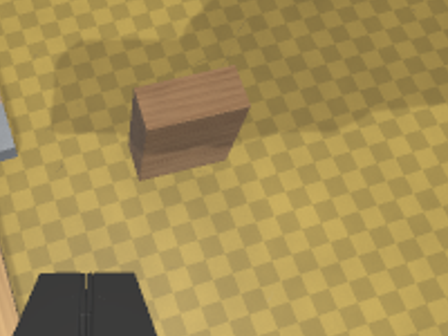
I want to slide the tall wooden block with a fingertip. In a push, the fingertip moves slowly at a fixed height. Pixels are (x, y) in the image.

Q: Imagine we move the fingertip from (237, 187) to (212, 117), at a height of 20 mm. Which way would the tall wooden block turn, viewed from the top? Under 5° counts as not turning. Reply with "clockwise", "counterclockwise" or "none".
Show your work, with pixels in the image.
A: In the image, it goes mostly up.
The center of mass is at (183, 127). Projected to the push's height, it's at (180, 137).
The push's line passes right of the center of mass.
Pushing up, right of the center of mass, turns it counterclockwise.
Answer: counterclockwise
